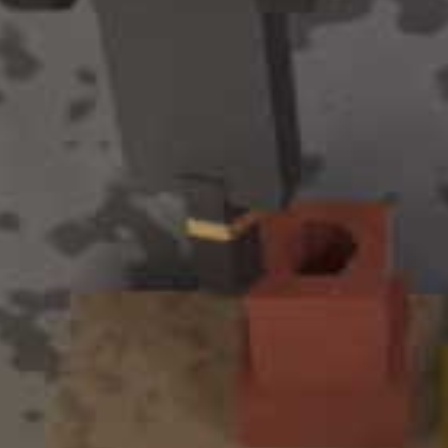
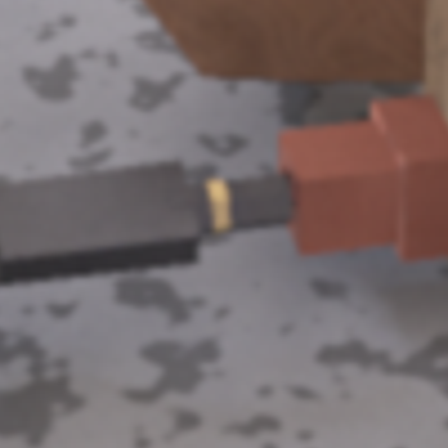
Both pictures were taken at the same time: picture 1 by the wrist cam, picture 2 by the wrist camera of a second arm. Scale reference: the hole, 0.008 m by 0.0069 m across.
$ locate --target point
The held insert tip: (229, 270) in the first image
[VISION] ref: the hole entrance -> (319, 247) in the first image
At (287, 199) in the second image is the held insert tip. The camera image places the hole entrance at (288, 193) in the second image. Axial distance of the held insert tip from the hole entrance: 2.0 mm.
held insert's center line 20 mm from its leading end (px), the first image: (208, 125)
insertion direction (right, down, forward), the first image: [-0.01, 0.71, 0.70]
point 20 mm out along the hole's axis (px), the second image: (147, 211)
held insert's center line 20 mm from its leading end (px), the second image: (141, 217)
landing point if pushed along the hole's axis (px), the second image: (302, 197)
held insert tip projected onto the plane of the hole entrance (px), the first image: (231, 283)
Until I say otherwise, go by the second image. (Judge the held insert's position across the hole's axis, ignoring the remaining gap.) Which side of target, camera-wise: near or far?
Near.
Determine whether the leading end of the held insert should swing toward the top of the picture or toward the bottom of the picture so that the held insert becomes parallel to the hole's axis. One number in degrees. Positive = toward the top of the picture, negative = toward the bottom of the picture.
0
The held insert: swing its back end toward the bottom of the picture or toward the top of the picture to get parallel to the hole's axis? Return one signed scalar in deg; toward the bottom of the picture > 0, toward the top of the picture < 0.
0
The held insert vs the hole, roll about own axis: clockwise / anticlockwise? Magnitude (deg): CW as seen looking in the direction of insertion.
clockwise, 13°
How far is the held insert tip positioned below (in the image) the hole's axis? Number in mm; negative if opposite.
0.7
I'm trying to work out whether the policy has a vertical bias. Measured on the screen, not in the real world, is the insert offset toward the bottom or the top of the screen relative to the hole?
Bottom
